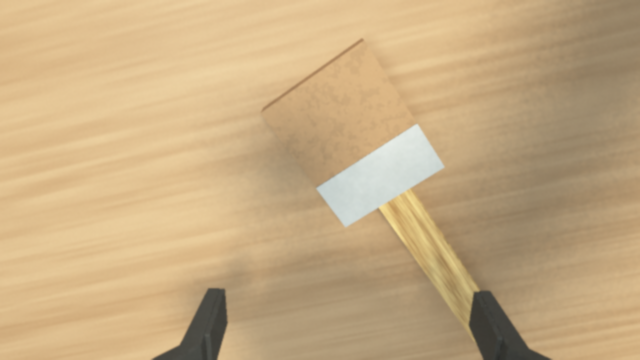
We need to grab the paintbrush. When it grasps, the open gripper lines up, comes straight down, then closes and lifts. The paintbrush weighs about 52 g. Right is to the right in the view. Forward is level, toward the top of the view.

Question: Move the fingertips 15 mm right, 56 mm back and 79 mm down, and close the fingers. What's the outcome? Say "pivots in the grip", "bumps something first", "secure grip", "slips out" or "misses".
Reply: bumps something first

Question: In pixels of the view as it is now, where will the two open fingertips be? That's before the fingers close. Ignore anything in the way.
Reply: (288, 301) and (443, 302)

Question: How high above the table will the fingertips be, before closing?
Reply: 9 mm
